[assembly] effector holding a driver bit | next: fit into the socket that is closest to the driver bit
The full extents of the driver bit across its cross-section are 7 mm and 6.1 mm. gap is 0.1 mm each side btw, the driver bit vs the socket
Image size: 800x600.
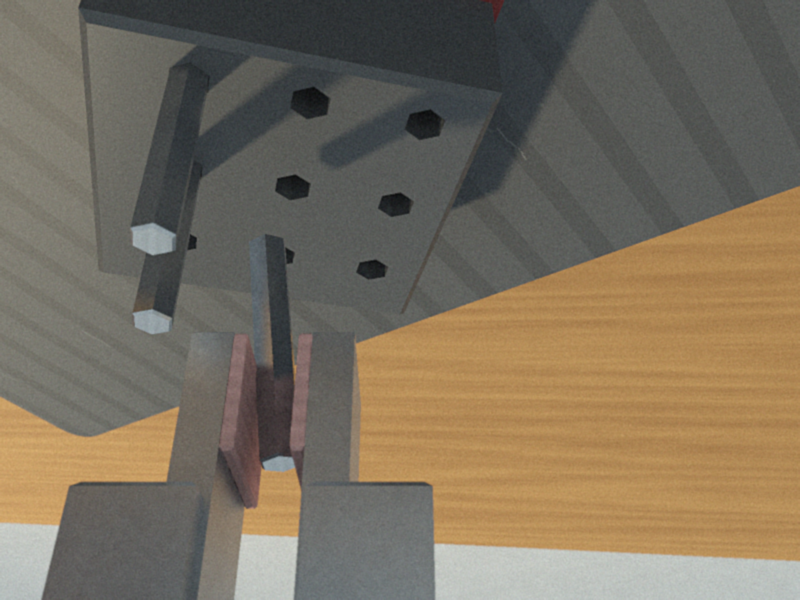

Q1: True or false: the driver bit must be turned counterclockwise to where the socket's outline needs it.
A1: False
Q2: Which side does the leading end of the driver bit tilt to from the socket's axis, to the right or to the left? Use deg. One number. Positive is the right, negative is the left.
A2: -8
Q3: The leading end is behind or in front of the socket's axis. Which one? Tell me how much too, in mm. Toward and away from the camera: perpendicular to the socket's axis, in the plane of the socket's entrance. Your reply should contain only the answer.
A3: 2.3 mm behind
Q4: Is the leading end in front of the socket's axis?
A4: no
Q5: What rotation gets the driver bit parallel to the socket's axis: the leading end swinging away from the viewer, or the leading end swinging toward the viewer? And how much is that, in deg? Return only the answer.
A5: 1° away
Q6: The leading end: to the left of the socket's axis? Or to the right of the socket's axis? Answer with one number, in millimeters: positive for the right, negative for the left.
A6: -3.5
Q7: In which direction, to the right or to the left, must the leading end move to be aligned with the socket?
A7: right
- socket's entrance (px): [292, 187]
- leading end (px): [267, 244]
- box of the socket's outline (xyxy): [275, 174, 310, 200]
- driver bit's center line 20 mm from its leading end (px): [273, 338]
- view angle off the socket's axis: 47°
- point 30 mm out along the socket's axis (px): [279, 320]
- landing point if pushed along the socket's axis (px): [273, 193]
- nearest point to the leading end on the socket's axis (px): [287, 238]
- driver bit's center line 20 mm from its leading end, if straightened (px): [256, 337]
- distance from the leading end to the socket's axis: 4.1 mm
